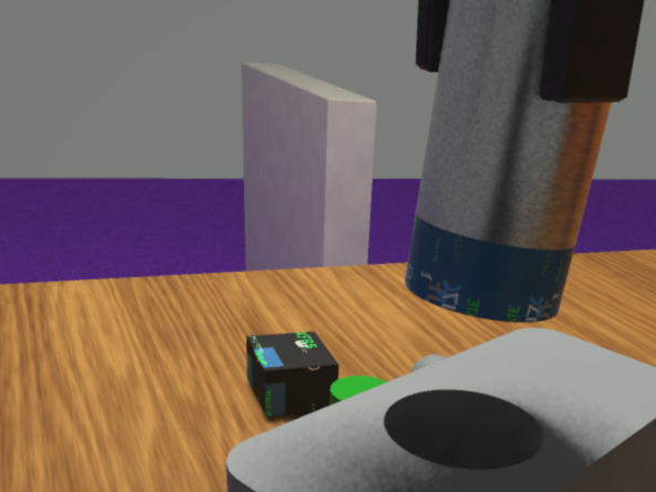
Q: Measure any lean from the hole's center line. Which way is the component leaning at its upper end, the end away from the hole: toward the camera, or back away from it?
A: Back away from it
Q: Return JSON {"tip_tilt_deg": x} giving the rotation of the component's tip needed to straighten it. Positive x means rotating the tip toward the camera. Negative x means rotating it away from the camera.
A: {"tip_tilt_deg": -4}
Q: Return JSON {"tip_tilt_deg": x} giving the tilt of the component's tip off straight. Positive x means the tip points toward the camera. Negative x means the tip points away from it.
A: {"tip_tilt_deg": 4}
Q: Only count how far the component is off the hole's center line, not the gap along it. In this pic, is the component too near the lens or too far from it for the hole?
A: Too far
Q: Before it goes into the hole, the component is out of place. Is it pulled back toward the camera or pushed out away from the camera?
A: Pushed out
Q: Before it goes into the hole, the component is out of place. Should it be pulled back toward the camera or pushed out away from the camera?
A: Pulled back
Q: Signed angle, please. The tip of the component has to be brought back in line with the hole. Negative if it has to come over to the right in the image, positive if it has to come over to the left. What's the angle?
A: -4°
